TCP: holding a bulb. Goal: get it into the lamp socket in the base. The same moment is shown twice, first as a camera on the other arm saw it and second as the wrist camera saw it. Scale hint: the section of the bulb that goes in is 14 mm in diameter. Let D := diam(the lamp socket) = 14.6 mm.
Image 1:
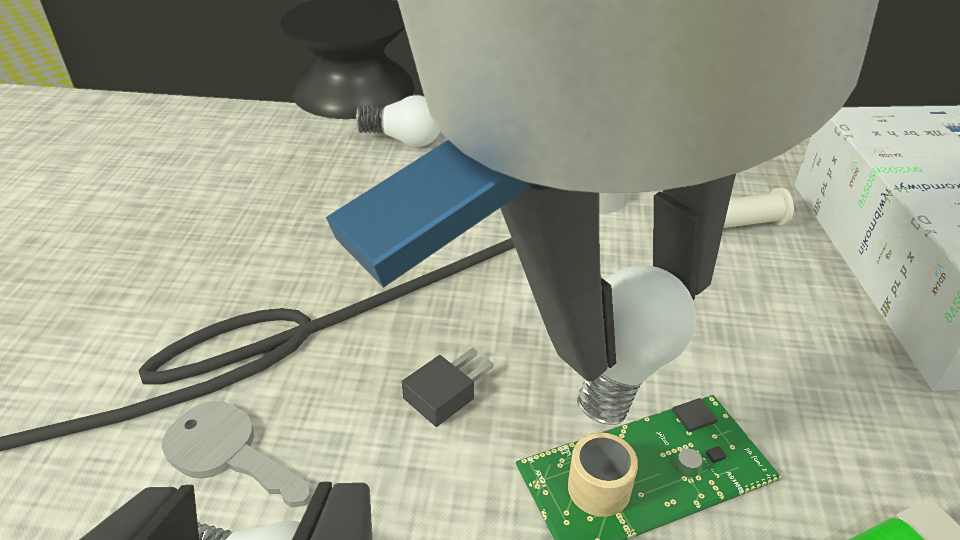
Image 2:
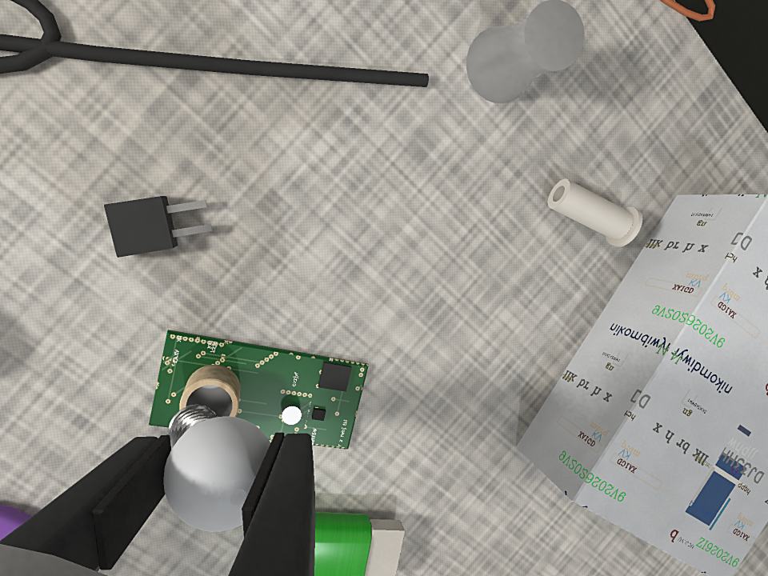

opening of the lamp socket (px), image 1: (605, 458)
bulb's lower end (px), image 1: (600, 408)
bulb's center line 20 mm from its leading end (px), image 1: (627, 348)
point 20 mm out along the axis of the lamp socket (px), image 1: (614, 414)
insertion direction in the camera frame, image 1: [0.00, 0.76, 0.65]
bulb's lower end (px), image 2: (192, 426)
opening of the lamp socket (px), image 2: (209, 406)
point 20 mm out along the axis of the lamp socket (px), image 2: (203, 433)
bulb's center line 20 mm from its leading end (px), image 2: (211, 455)
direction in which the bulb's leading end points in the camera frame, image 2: [-0.54, -0.12, 0.84]
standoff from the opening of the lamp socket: 21 mm
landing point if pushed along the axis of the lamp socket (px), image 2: (200, 398)
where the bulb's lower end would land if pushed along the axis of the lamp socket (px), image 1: (591, 456)

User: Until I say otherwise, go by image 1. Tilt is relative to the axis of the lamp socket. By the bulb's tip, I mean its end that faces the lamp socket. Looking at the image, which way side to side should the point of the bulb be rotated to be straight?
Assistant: Right

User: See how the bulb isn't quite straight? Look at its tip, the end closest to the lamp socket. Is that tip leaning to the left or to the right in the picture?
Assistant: Left

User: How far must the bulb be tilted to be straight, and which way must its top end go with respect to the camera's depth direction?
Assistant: 16 degrees, top end toward the camera

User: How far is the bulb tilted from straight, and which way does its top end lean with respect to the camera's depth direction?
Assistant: 16 degrees, top end away from the camera
